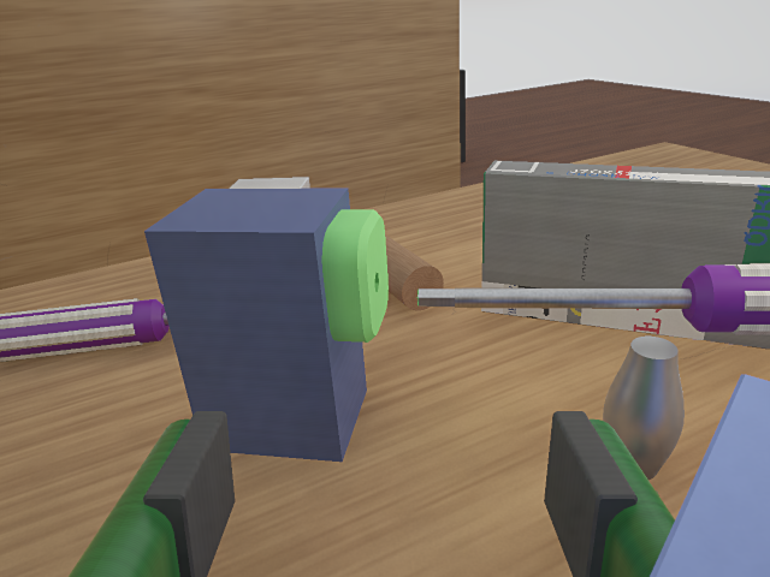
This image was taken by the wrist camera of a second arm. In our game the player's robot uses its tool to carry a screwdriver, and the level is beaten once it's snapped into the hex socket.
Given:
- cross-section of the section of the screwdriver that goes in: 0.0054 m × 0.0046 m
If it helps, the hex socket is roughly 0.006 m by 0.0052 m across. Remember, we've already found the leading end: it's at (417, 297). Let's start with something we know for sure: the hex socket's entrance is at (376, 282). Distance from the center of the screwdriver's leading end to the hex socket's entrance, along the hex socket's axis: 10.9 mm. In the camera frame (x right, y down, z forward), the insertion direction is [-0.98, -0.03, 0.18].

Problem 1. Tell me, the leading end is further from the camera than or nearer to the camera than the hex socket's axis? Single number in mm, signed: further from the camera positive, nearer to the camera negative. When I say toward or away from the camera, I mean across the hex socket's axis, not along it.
+3
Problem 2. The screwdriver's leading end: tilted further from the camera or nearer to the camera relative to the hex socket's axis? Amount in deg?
Nearer, 3°
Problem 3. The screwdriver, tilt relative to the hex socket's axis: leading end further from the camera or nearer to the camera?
Nearer
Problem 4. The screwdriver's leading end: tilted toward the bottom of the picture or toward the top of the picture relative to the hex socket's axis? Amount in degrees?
Down, 2°
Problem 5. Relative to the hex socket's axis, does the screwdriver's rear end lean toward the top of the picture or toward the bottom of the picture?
Up
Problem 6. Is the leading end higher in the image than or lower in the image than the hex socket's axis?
Lower
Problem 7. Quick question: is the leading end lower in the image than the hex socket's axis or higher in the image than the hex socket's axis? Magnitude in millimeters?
Lower, 4 mm
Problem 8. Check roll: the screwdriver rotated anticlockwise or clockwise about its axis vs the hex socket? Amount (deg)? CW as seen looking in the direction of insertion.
Can't tell exactly from this view: probably between 23° clockwise and 6° anticlockwise. I'd look again from closer, or from another side.
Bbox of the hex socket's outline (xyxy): [374, 272, 378, 292]
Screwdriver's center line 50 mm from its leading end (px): (609, 298)
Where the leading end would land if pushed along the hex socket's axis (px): (378, 296)
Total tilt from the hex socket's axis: 3°
